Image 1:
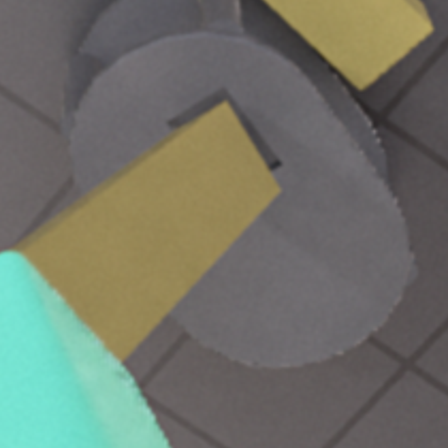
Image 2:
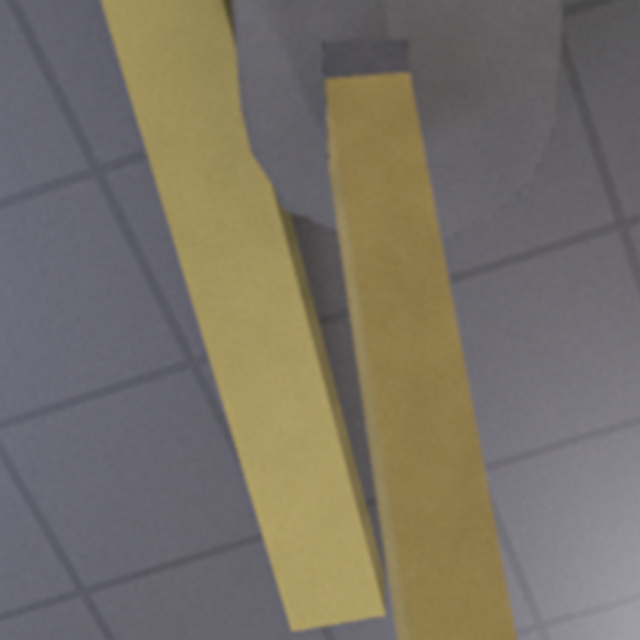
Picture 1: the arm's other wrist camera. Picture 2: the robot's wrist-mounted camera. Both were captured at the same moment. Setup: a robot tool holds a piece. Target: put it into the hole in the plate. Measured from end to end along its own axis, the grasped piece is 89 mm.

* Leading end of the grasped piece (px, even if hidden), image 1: [226, 160]
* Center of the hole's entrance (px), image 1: [224, 143]
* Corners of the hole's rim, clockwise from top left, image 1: [166, 122], [224, 86], [283, 164], [225, 199]
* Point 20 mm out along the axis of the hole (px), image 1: [233, 223]
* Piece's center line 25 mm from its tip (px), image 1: [171, 208]
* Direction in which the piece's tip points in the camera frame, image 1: [0.39, -0.08, 0.92]
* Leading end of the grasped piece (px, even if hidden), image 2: [367, 118]
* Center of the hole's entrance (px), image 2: [367, 100]
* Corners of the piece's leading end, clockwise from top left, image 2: [330, 78], [403, 73], [403, 156], [333, 162]
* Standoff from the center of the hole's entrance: 4.6 mm
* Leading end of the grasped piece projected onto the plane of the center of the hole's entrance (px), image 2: [367, 100]
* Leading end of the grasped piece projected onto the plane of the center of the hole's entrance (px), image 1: [224, 143]
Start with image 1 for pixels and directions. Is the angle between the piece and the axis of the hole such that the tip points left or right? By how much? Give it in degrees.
15.0 deg right
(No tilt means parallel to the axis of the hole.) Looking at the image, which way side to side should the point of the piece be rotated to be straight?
Left
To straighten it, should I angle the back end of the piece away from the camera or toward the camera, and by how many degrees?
Away from the camera, 16.2 degrees
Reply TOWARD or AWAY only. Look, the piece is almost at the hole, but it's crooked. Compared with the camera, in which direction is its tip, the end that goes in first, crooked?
AWAY
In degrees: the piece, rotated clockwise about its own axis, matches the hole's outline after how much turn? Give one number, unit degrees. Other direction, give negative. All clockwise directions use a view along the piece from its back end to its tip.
0.0
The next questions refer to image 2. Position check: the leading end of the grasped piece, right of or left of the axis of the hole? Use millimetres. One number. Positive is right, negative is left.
0.0
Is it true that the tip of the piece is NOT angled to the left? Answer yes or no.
no
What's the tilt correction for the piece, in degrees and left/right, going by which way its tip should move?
6.4° right
